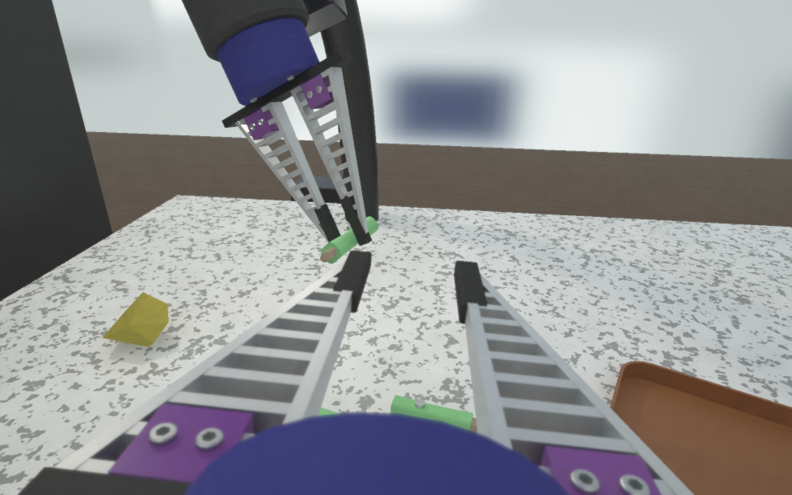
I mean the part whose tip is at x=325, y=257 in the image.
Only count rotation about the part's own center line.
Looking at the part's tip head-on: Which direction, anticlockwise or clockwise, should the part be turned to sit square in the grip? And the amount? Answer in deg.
18° clockwise
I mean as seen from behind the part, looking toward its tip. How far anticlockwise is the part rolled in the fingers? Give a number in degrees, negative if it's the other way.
-18
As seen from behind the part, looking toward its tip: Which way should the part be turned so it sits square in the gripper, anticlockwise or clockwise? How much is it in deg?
18° anticlockwise
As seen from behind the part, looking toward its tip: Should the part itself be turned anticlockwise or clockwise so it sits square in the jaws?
Anticlockwise
